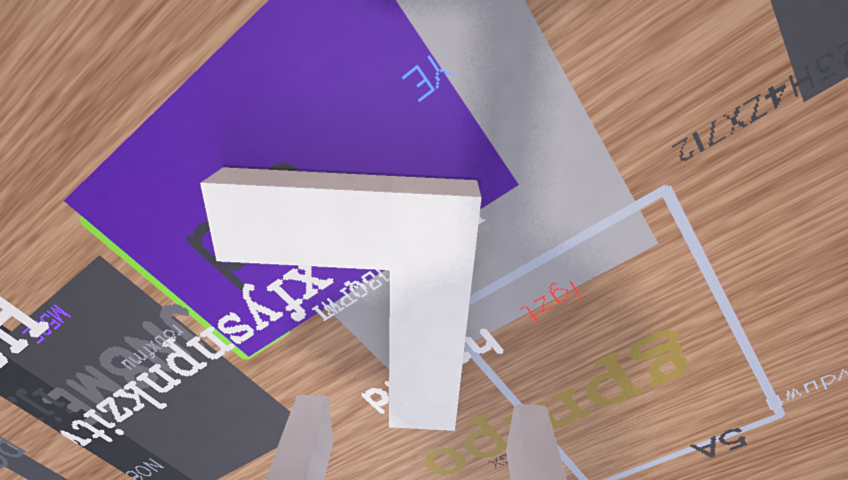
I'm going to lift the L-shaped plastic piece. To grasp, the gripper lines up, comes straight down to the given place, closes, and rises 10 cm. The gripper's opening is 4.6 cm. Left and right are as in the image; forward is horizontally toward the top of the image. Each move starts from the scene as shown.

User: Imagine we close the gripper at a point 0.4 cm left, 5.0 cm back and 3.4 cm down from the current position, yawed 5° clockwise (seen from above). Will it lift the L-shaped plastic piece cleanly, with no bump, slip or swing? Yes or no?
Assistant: No

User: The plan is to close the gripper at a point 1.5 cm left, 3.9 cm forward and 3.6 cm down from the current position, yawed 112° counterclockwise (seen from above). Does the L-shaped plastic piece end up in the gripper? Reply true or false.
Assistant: false

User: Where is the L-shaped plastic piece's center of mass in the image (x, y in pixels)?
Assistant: (387, 284)
